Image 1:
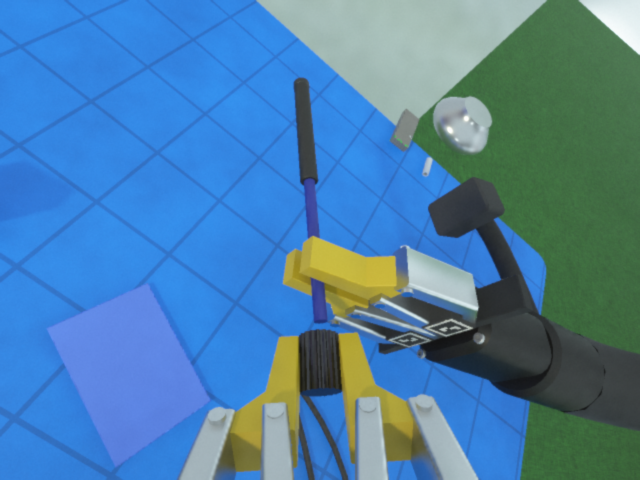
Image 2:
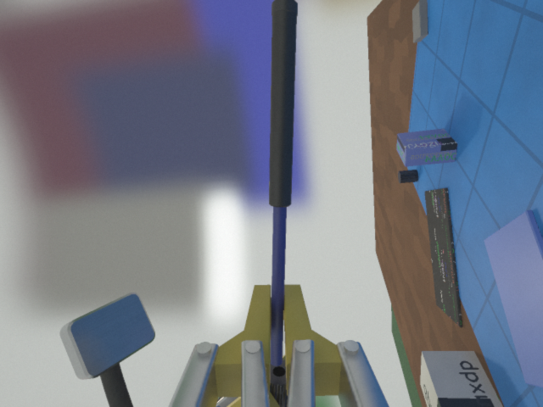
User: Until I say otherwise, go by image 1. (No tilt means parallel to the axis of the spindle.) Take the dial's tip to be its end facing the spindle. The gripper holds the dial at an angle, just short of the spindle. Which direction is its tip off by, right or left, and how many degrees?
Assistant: Right, 1.9 degrees
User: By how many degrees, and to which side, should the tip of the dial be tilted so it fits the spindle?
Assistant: 1.9° to the left
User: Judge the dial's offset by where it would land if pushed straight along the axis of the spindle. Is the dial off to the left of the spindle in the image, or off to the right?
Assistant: It's off to the left.
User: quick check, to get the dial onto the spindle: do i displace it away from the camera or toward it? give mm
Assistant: toward the camera, 1 mm
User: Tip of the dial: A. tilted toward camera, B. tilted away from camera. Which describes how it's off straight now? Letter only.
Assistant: B
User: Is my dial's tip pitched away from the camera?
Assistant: Yes.
